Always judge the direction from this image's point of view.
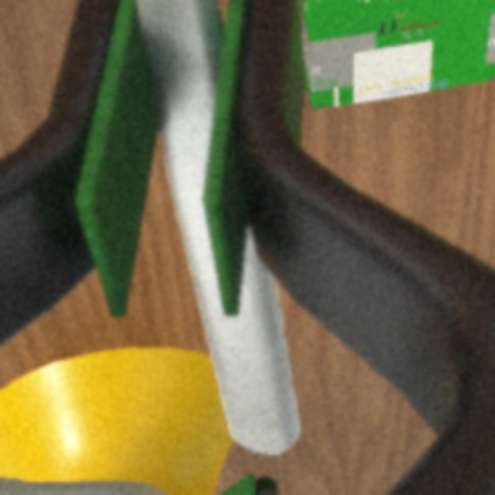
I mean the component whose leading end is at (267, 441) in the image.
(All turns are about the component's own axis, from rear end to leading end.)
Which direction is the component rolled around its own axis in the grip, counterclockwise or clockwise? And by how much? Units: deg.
Clockwise, 9°
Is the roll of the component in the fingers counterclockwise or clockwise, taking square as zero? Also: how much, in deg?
Clockwise, 9°
